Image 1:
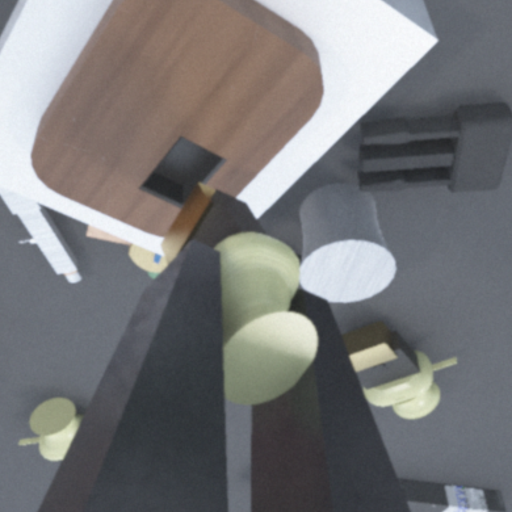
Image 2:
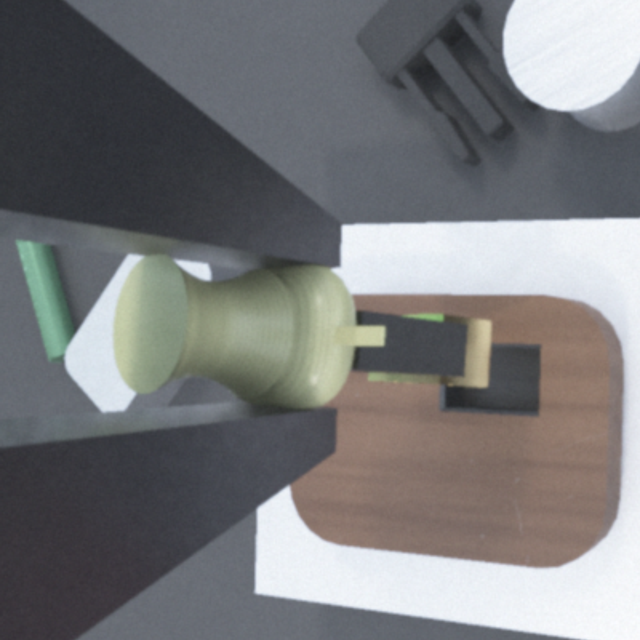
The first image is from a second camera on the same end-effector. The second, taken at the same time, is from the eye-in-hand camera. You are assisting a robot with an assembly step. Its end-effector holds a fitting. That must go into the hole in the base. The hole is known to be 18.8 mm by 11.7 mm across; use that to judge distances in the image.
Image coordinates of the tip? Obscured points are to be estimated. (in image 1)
(197, 220)
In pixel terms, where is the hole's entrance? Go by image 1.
(181, 174)
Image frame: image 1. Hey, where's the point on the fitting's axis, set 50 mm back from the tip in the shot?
(263, 354)
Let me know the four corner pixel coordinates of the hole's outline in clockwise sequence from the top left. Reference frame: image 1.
(181, 139), (223, 160), (182, 206), (142, 188)
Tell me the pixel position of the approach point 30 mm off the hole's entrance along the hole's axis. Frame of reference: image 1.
(177, 267)
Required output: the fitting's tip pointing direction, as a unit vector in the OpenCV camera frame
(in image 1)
[-0.27, -0.51, 0.82]
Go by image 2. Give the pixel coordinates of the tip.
(455, 353)
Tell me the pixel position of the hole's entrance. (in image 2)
(489, 378)
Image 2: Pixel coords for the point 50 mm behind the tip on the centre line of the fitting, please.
(161, 324)
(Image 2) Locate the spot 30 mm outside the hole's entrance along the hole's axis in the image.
(406, 383)
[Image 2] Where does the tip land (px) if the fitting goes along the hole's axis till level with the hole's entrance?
(488, 353)
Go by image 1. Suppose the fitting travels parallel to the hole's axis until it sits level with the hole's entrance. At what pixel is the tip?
(198, 181)
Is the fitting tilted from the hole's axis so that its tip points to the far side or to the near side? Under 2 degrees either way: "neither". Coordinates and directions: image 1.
Far side
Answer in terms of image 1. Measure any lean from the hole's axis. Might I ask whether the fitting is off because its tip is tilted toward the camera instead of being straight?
No
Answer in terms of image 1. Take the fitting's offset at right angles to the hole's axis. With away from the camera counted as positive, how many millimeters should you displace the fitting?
-2.1 mm
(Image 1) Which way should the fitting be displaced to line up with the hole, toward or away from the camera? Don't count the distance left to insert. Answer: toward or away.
toward
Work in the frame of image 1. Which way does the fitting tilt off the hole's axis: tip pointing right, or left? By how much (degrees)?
Left, 14 degrees
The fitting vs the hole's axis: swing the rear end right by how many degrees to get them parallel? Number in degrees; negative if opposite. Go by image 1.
-14
